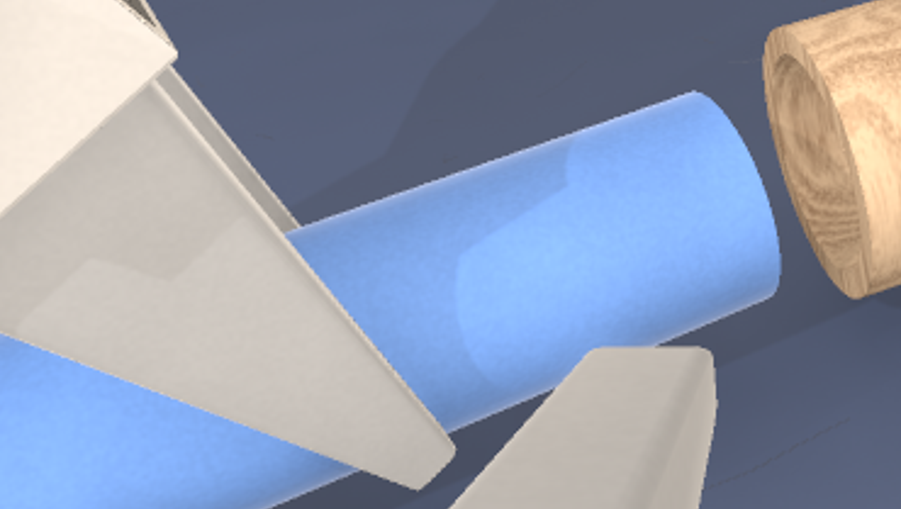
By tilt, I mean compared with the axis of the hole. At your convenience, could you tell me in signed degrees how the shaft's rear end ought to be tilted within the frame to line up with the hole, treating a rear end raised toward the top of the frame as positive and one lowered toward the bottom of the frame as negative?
+4°
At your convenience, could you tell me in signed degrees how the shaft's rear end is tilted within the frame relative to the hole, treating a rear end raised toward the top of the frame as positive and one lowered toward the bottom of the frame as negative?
-4°
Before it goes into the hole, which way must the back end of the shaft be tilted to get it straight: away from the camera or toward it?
The back end must be tilted 7° away from the camera.
